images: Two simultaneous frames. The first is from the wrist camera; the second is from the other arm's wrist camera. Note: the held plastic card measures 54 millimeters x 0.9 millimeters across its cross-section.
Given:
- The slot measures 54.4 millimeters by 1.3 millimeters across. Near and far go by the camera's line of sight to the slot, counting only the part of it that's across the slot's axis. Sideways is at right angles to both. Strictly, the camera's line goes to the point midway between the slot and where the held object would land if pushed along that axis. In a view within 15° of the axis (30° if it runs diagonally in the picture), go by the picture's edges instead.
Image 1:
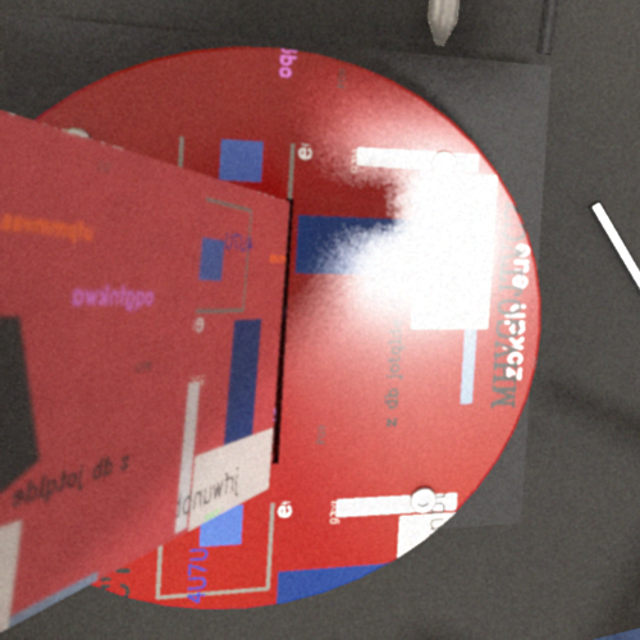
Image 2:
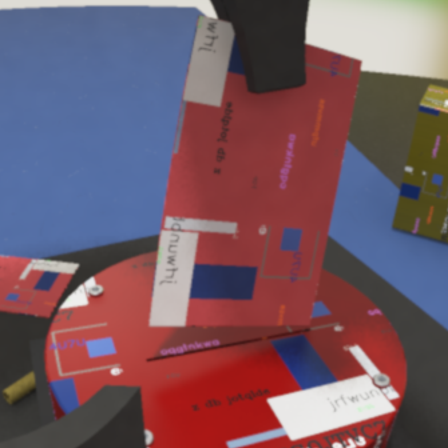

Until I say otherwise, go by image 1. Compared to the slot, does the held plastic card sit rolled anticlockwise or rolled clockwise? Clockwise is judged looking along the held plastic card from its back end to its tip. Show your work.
Across its tip, its midline runs from (267, 480) to (287, 209)
Matched to the slot, that would run from (261, 480) to (292, 209)
So it's rolled about 2° anticlockwise
Final answer: anticlockwise

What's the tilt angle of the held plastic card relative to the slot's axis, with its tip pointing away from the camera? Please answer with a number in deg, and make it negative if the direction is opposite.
3

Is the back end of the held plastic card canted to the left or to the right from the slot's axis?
left
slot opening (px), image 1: (282, 331)
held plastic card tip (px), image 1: (277, 340)
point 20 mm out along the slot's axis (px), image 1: (265, 359)
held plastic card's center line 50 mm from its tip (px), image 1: (110, 358)
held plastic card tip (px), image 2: (234, 326)
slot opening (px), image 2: (232, 344)
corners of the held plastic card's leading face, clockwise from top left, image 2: (152, 325), (304, 325), (306, 325), (153, 326)
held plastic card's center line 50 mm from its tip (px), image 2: (263, 160)
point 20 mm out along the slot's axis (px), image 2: (236, 291)
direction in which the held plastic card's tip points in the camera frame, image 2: [-0.19, 0.96, 0.22]
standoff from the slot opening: 7.3 mm
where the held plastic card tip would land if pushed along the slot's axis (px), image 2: (232, 344)
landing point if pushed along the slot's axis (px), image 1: (283, 331)

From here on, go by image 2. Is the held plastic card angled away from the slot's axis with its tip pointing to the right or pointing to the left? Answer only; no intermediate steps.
left
